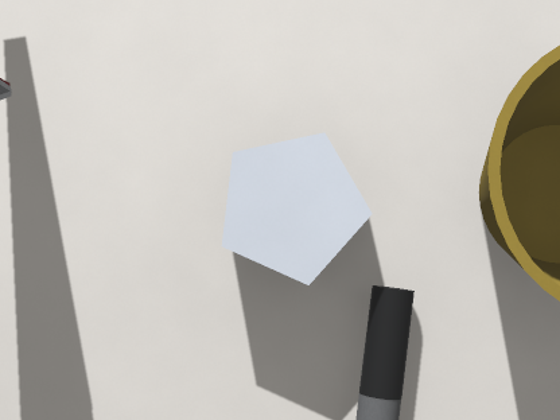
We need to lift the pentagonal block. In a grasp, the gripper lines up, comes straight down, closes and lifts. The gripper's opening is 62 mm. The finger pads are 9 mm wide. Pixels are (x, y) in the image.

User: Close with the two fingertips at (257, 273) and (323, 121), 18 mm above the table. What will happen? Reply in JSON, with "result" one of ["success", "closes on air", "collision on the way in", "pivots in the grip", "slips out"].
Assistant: {"result": "success"}
